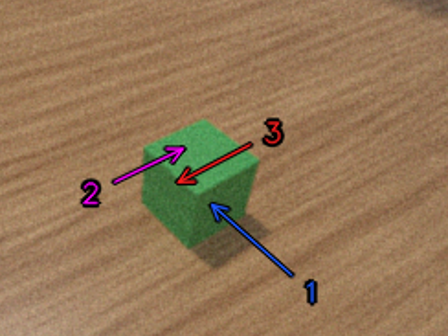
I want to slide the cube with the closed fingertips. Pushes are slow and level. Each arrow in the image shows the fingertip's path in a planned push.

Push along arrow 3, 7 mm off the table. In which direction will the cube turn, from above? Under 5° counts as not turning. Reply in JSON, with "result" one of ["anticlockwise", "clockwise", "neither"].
{"result": "anticlockwise"}
